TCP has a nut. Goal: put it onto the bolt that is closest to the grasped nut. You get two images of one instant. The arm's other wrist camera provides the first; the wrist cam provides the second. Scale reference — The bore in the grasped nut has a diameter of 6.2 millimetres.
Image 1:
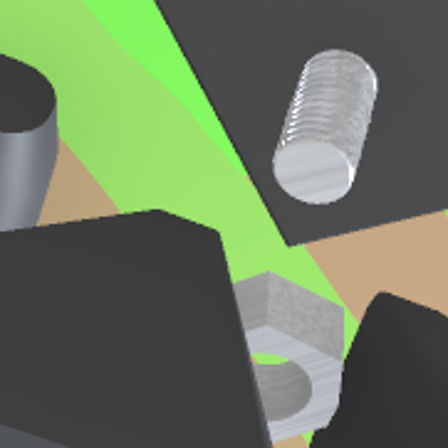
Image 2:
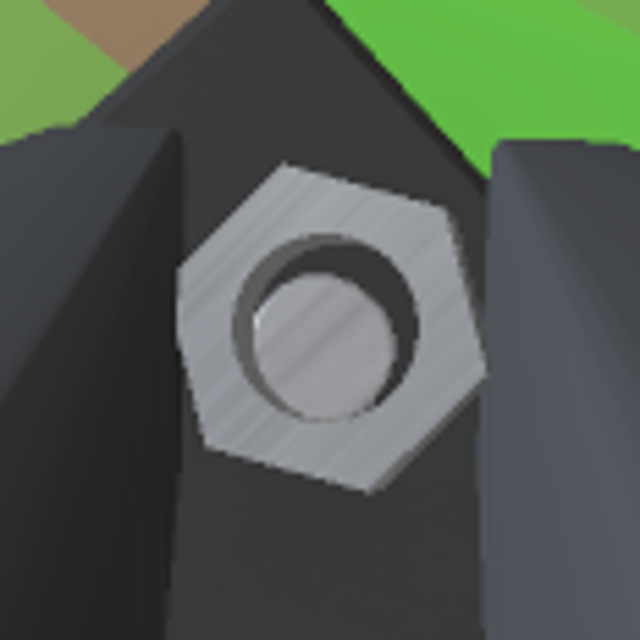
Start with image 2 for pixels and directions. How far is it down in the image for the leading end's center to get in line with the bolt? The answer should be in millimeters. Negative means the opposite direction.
0
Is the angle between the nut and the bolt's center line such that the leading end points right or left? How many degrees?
right, 9°
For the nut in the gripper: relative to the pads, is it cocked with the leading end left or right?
right
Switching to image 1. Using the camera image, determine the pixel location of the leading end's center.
x=265, y=330
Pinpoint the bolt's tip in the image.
x=312, y=172
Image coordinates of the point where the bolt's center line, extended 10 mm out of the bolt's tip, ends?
x=286, y=260
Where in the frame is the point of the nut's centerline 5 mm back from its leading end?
x=262, y=387
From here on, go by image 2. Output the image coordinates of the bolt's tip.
x=320, y=349
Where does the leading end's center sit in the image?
x=342, y=333
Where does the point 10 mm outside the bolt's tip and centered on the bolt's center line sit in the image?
x=332, y=341
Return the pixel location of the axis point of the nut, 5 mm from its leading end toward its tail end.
x=325, y=327
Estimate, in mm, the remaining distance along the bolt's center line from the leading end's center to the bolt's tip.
17 mm
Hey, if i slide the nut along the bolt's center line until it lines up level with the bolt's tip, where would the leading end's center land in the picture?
x=320, y=349
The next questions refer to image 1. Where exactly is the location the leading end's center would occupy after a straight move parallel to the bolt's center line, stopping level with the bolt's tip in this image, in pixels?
x=312, y=172
